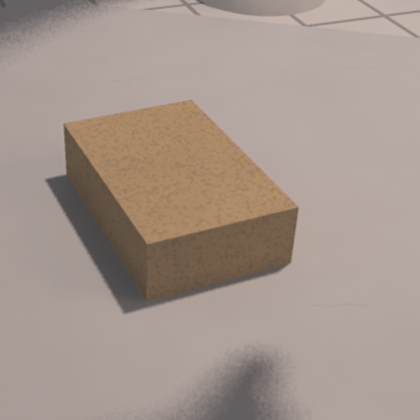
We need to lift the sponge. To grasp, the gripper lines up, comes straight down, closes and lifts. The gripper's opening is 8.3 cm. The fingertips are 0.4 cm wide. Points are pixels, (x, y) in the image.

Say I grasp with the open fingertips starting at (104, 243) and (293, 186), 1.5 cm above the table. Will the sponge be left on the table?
No.
